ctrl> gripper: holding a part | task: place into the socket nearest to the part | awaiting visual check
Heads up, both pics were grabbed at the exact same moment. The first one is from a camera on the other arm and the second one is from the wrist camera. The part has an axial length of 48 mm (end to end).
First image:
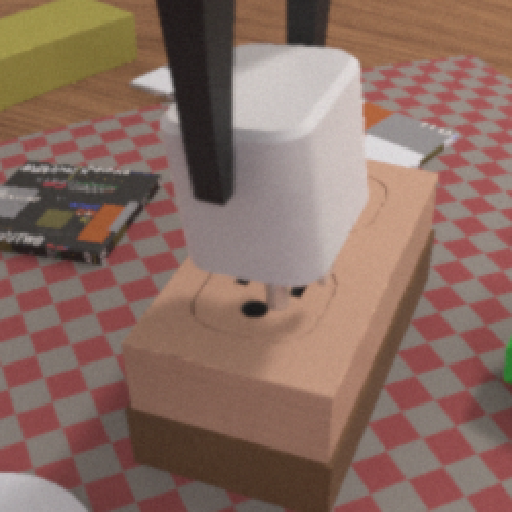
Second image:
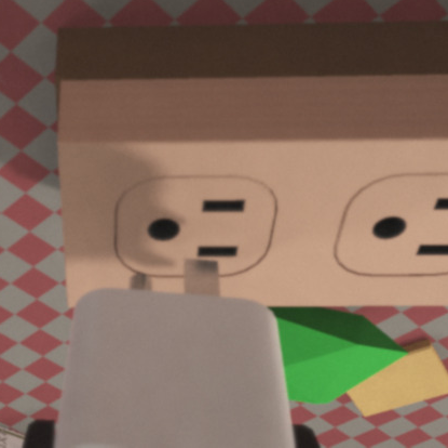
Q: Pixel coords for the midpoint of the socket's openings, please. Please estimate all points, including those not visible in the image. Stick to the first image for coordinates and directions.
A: [264, 293]

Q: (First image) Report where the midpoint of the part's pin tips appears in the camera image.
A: [289, 287]

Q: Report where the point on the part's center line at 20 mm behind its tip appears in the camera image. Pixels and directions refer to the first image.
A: [279, 209]

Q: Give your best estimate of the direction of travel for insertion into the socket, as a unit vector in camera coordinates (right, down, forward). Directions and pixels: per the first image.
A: [-0.03, 0.65, 0.76]

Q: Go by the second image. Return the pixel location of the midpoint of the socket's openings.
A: [193, 229]

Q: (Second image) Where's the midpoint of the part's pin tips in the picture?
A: [170, 283]

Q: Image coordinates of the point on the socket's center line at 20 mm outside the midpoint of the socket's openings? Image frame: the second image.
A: [205, 312]

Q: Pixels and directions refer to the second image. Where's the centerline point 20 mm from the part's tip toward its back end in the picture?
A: [170, 364]

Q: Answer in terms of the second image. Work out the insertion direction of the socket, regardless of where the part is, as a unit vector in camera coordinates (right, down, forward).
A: [0.02, -0.65, 0.76]

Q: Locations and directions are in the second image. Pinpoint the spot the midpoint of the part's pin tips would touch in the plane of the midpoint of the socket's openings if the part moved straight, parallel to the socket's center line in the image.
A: [168, 255]

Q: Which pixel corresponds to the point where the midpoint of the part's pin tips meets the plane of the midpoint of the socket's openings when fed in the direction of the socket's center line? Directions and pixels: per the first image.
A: [289, 313]

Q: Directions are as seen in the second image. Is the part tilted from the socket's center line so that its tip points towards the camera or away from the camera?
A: Away

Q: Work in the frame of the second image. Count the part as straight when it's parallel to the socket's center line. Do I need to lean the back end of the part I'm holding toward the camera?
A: No.

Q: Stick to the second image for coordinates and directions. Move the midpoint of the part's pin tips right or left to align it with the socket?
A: Right

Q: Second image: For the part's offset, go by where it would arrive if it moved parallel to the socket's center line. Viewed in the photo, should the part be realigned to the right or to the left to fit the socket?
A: Right

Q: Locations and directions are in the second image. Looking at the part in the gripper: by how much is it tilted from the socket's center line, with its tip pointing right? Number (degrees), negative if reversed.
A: 4.1

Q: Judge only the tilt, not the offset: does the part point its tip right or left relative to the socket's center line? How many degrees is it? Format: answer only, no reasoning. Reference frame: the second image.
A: 4.1 degrees right

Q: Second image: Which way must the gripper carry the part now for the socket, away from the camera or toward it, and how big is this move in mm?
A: Toward the camera, 6.8 mm.
